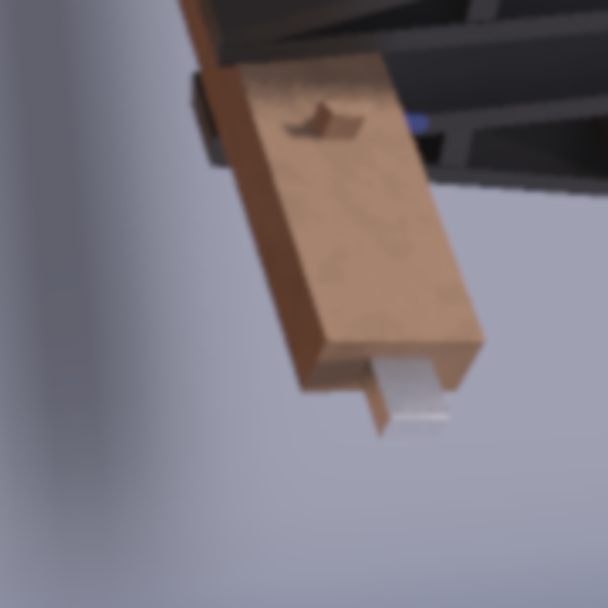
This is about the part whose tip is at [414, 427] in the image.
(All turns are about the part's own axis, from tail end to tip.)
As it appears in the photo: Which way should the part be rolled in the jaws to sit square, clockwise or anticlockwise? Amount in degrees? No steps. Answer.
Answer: 14.1° anticlockwise

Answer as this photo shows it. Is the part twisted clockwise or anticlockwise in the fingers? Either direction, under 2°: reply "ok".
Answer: clockwise

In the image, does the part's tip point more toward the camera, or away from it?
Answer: toward
